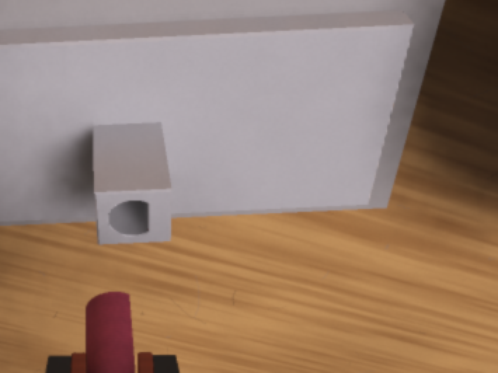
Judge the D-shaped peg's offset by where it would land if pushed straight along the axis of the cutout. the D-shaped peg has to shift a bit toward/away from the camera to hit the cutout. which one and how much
toward, 1.5 mm
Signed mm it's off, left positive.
4.9 mm
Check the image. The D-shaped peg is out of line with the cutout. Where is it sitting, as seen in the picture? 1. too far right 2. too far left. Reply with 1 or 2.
2
